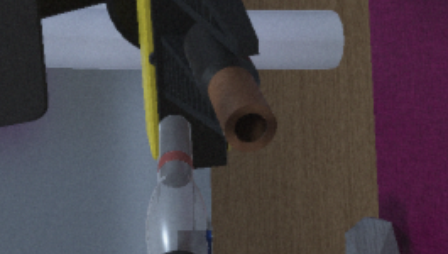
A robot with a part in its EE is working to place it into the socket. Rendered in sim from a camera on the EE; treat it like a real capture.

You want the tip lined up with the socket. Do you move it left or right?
right

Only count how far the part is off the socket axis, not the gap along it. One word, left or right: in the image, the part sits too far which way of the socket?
left

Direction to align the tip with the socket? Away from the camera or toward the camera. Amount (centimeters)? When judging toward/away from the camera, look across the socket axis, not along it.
away, 0.83 cm

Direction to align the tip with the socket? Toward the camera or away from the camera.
away

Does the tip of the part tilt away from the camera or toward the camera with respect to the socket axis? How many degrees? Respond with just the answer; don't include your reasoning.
toward, 4°
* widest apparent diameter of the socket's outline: 32 px
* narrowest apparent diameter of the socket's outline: 28 px
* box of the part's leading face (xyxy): [158, 114, 190, 140]
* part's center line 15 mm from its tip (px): [176, 184]
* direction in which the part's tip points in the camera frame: [-0.02, -0.43, 0.90]
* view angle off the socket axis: 33°
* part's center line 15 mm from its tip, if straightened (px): [187, 175]
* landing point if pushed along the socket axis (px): [171, 116]
